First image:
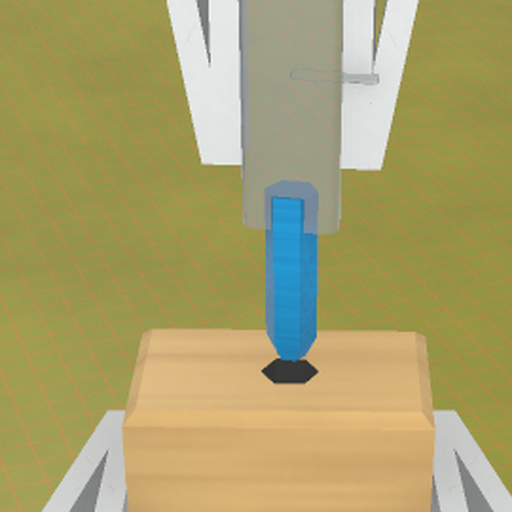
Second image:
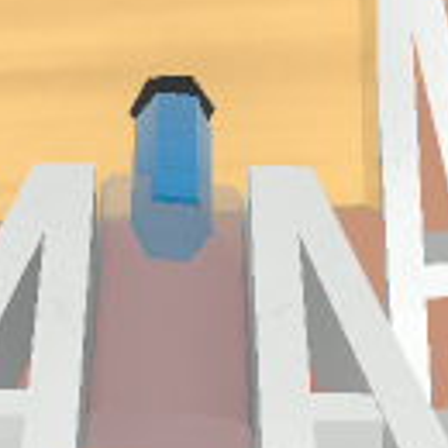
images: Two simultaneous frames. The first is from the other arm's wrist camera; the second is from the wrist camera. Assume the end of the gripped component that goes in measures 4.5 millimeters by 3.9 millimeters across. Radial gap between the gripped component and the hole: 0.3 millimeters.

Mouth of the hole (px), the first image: (289, 371)
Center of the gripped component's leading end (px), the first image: (291, 354)
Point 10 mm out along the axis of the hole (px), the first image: (289, 267)
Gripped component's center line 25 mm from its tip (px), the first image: (291, 74)
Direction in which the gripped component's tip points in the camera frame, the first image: [0.00, 0.84, 0.54]
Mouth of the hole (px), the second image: (172, 110)
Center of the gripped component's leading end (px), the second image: (173, 110)
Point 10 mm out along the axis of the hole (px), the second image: (171, 184)
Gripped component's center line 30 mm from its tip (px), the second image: (169, 363)
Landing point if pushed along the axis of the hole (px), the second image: (173, 101)
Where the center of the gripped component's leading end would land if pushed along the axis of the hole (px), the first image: (291, 367)
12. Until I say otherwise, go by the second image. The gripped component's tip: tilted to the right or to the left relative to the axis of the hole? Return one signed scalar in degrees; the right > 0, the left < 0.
0
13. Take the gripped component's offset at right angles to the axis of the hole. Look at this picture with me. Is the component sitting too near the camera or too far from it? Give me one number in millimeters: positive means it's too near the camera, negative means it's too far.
+0.6 mm
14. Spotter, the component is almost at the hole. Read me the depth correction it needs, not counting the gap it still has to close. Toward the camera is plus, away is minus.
-0.6 mm
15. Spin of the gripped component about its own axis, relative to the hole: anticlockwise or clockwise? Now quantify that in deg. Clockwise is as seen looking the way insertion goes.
Clockwise, 10 deg
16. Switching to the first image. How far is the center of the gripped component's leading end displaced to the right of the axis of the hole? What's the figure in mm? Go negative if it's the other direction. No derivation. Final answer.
+0.1
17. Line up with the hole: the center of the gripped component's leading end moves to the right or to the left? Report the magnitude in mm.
Left, 0.1 mm
